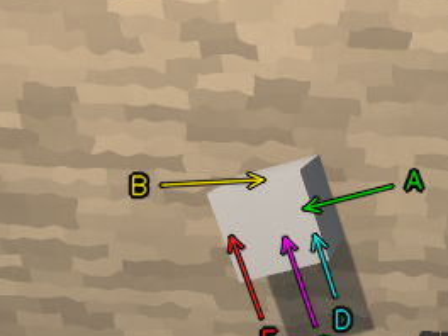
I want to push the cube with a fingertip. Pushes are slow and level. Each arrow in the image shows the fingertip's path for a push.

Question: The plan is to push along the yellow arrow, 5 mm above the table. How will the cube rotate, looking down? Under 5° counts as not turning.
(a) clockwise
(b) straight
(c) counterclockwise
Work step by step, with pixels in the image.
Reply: The push goes from (161, 185) to (262, 179).
In the image, it goes mostly right.
The center of mass is at (281, 215). Projected to the push's height, it's at (290, 206).
The push's line passes above the center of mass.
Pushing right, above the center of mass, turns it clockwise.
Answer: a
